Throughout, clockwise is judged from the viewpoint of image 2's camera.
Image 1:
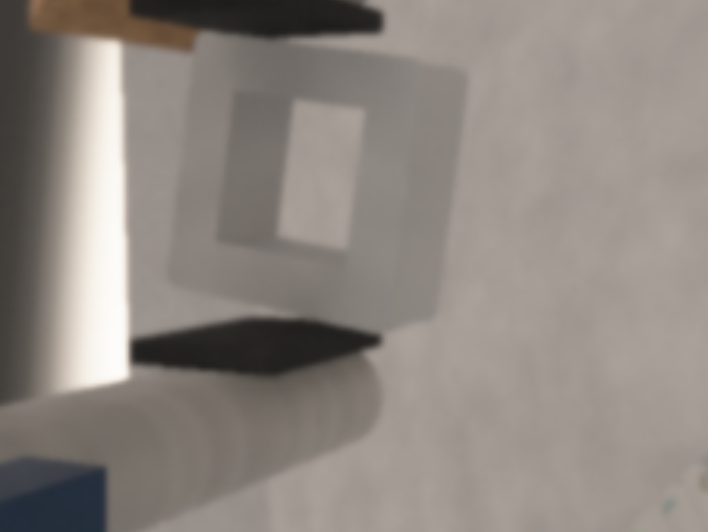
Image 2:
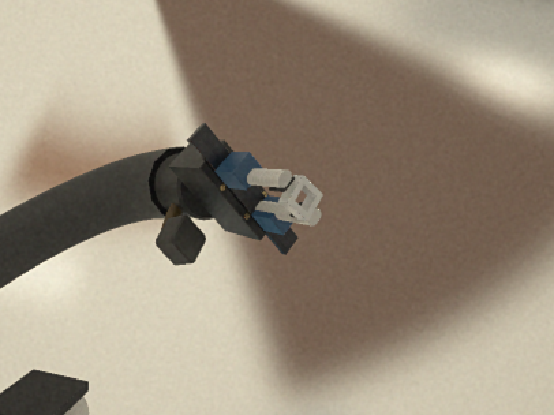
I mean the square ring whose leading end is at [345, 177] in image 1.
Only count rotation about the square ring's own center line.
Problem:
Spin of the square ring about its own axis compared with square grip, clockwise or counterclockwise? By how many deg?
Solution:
8.5° counterclockwise
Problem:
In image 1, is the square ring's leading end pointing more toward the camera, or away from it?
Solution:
away
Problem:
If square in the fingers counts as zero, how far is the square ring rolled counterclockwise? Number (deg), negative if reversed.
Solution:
8.5
